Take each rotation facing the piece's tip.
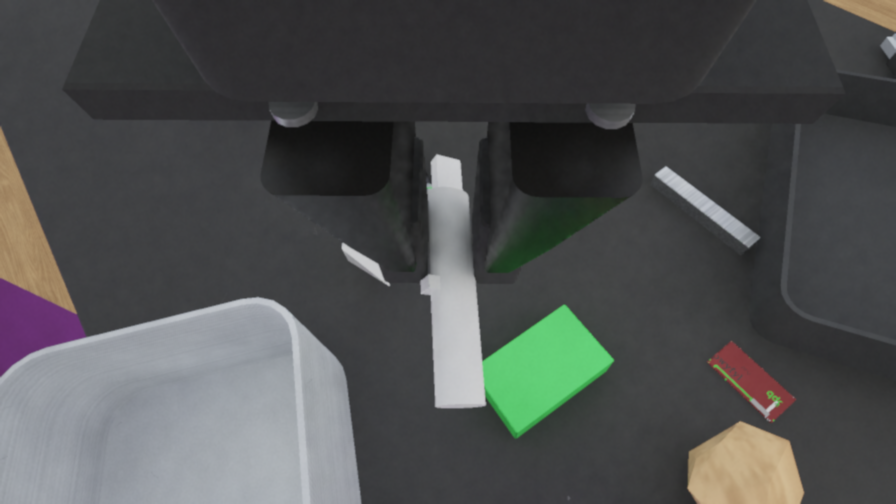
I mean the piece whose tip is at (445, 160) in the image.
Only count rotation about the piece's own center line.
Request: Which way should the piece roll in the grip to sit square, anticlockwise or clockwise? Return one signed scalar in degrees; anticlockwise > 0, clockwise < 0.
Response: -27
